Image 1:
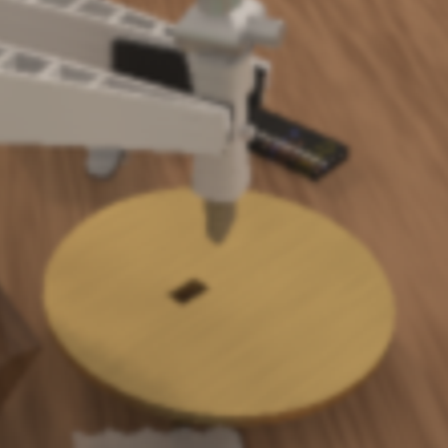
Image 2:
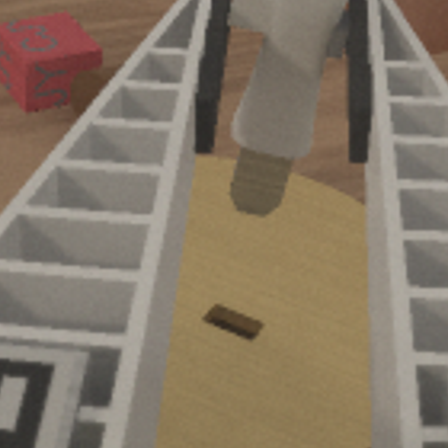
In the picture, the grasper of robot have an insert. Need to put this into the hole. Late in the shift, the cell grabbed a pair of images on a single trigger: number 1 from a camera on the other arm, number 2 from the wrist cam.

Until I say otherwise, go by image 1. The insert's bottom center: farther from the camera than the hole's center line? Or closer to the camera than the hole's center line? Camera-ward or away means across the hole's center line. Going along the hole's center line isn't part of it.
Closer
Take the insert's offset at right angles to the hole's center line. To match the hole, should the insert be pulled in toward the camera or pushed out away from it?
Pushed out
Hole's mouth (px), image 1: (188, 291)
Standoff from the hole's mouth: 18.4 mm
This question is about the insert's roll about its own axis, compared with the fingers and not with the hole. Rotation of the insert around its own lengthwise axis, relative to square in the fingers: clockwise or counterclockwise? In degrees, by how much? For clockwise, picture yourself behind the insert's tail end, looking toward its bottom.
Clockwise, 2°
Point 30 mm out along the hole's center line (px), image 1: (195, 185)
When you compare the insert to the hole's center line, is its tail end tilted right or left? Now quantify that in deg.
Left, 4°
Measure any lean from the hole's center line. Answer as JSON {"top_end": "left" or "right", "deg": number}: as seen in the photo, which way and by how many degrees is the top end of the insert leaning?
{"top_end": "left", "deg": 4}
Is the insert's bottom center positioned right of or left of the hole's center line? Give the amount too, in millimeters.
Right, 6.3 mm
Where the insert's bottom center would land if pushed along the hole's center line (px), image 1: (215, 300)
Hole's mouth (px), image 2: (233, 322)
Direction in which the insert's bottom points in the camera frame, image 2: [-0.21, 0.86, 0.47]
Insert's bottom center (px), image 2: (251, 210)
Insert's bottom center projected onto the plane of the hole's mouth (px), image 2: (238, 296)
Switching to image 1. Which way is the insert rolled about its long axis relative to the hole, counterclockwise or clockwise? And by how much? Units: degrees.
Counterclockwise, 21°
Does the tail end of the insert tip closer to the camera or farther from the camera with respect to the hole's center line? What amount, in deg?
Closer, 5°
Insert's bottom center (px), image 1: (220, 237)
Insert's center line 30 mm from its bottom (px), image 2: (292, 55)
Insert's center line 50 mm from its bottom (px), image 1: (220, 43)
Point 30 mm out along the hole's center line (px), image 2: (254, 175)
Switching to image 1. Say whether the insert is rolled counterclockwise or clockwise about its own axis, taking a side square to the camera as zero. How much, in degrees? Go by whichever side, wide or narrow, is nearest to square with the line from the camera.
Can't tell exactly from this view: somewhere between 38° clockwise and 4° counterclockwise. I'd look again from closer, or from another side.
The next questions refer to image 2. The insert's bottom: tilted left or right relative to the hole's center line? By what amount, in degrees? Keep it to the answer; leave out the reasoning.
Left, 6°
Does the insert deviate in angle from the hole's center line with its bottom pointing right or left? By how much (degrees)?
Left, 6°
